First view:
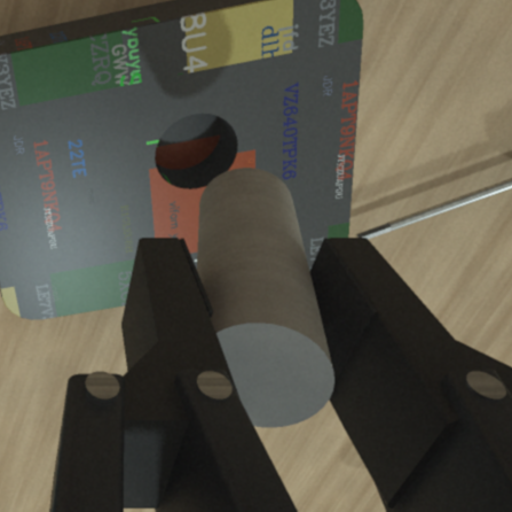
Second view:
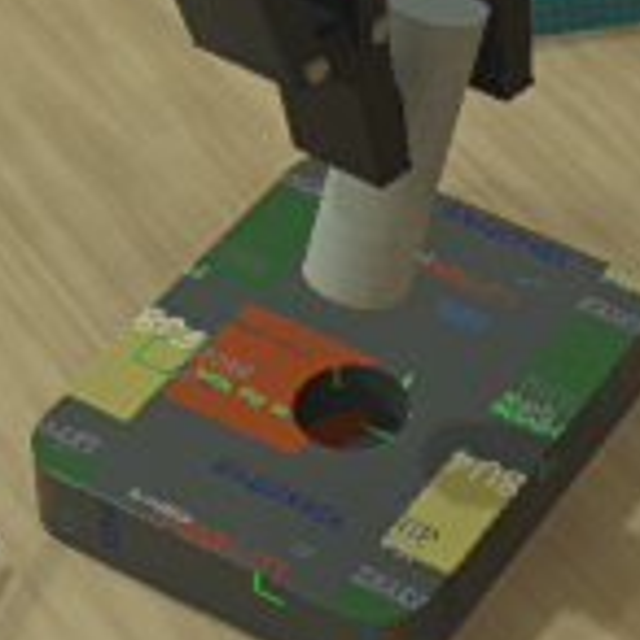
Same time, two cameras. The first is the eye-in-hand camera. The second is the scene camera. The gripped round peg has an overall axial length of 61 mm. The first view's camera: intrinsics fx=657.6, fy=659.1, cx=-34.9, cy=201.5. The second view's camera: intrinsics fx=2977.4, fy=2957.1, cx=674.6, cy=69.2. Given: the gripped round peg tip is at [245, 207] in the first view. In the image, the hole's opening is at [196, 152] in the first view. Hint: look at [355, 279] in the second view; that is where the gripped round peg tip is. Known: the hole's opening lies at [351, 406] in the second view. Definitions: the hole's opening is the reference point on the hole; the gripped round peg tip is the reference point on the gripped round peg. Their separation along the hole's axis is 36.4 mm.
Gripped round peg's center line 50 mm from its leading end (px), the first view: [256, 334]
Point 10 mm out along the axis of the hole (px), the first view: [207, 166]
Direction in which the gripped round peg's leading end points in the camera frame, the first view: [0.32, -0.43, 0.85]
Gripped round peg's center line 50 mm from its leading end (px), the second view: [419, 52]
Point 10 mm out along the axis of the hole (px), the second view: [350, 371]
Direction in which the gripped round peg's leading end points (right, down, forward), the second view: [-0.28, 0.86, 0.42]
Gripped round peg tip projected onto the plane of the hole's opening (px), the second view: [356, 410]
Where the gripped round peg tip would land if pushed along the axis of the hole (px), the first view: [196, 147]
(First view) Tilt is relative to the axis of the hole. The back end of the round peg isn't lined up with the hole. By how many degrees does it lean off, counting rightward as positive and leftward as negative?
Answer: -18.6°
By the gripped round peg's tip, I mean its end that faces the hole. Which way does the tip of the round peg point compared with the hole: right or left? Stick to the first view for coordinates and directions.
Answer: Right
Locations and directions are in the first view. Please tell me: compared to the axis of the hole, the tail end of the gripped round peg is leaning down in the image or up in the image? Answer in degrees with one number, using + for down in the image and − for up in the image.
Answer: -0.7
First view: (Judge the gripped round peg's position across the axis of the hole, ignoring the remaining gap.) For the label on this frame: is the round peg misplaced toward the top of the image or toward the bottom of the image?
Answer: Top
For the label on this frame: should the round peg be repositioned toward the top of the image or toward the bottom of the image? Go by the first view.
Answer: Bottom
